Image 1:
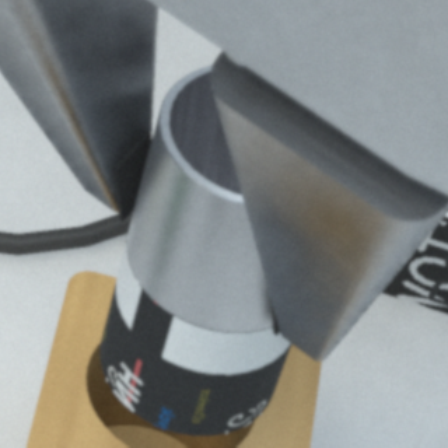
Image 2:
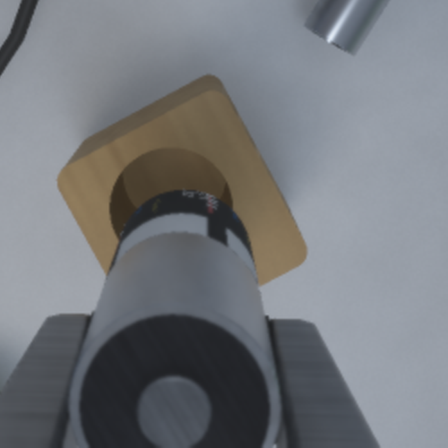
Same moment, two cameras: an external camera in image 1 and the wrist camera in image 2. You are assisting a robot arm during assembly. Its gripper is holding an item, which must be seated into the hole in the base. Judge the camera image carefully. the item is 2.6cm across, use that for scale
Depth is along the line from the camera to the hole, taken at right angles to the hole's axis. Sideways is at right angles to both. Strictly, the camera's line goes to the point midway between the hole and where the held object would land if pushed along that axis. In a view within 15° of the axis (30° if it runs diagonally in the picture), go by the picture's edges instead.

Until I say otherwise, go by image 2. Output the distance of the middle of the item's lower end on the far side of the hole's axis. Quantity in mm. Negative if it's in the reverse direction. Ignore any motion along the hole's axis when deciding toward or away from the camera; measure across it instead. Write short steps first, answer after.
Image 2: tip at [184, 255], hole at [171, 208]
Image 1: tip at [187, 363], hole at [171, 389]
Let g be the gap along the axis, d the offset away from image 2's camera, and s the offset to the right in image 2
s ≈ 3.3 mm
In image 2 it looks 8.4 mm out along the axis: 0.3 g + 0.95 d - 0.03 s = 8.4
In image 1 it looks 4.3 mm out along the axis: 0.61 g - 0.71 d - 0.35 s = 4.3
Solving: g = 14.2 mm, d = 4.5 mm
Answer: 4.5
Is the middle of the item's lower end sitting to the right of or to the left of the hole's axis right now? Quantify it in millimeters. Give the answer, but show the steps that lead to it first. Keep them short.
Tip at [184, 255], hole at [171, 208]
Gap along the axis ≈ 14.2 mm
Pushed straight in, it lands at [185, 230]
Its miss has a component of 15.6 px right
Scale that way ≈ 4.67 px/mm
Offset = 15.6 / 4.67 = 3.3 mm
Answer: 3.3 mm right
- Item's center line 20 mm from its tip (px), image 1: [214, 277]
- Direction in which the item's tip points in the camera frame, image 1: [-0.07, 0.71, 0.70]
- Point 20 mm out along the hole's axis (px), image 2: [167, 241]
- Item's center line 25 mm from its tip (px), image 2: [180, 314]
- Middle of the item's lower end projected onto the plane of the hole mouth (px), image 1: [169, 419]
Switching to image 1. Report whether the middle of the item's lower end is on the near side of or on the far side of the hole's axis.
Near side
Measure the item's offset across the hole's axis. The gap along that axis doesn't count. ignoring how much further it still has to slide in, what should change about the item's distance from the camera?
make it farther
